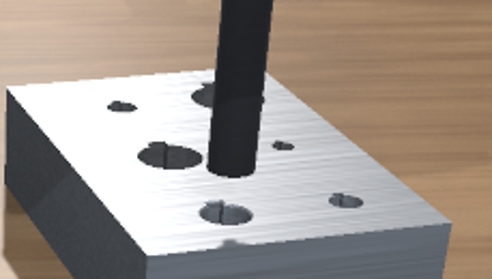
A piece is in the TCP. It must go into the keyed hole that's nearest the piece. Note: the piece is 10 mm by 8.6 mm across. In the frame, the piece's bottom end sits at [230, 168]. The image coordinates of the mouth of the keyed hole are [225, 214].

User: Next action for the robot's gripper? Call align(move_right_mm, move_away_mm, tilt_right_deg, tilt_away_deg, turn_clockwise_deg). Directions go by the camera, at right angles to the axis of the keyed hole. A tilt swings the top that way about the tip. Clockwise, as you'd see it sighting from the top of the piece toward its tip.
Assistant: align(-0.1, 0.0, 0, 0, 0)
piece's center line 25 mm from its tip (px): [244, 28]
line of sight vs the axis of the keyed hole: 67°
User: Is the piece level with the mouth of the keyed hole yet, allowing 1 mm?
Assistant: no
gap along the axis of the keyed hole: 9 mm
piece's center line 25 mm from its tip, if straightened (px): [244, 28]
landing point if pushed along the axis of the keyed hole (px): [226, 214]
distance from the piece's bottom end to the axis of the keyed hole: 0 mm
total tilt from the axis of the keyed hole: 0°
